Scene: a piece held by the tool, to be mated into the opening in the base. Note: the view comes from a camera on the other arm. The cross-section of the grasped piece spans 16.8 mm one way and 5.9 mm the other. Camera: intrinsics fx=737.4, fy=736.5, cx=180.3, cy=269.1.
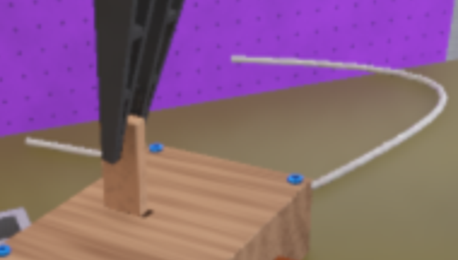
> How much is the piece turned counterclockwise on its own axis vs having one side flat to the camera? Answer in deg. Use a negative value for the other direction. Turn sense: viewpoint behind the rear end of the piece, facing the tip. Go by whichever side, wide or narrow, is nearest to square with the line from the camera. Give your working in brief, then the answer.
Across its tip, its midline runs from (109,204) to (142,214)
Square to the camera, that would run from (106,210) to (145,208)
So it's rolled about 35° clockwise
Answer: -35
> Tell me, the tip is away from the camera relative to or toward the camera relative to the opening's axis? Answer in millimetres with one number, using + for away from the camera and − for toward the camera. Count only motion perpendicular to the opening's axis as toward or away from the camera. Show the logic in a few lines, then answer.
Tip at (125,209), opening at (132,209)
Gap along the axis ≈ 2.1 mm
Pushed straight in, it lands at (126,213)
Its miss has a component of 3.5 px toward the camera
Scale that way ≈ 1.22 px/mm
Offset = 3.5 / 1.22 = 2.9 mm
Answer: -2.9
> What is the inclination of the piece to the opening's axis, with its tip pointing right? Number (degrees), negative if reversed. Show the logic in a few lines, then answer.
Tip at (125,209)
20 mm back along its center line: (123,163)
If it were straight, that would be at (120,162)
The difference has a component of 2.7 px right
At about 2.66 px/mm, that's 2.7 / 2.66 = 1.0 mm
Its rear end leans asin(1.0 / 20) = 3° that way, so its tip points left
Answer: -3
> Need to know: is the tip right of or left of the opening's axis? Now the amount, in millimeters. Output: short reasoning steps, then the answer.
Tip at (125,209), opening at (132,209)
Gap along the axis ≈ 2.1 mm
Pushed straight in, it lands at (126,213)
Its miss has a component of 6.6 px left
Scale that way ≈ 2.54 px/mm
Offset = 6.6 / 2.54 = 2.6 mm
Answer: 2.6 mm left
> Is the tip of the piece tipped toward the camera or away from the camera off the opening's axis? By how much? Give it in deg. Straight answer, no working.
1° away
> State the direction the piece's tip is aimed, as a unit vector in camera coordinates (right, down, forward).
[0.00, 0.82, 0.57]
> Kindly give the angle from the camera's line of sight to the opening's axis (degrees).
61
